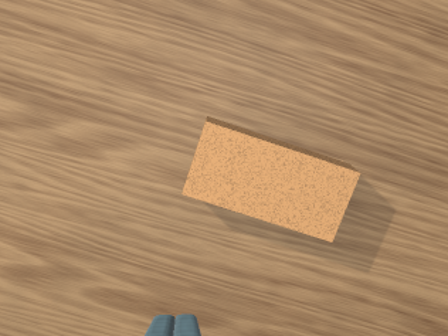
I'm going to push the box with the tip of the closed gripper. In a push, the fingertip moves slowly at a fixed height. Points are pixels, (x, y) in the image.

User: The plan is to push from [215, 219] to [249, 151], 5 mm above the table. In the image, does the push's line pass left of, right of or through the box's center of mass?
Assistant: Left of it

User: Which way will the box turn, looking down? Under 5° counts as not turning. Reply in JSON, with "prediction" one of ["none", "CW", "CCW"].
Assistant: {"prediction": "CW"}
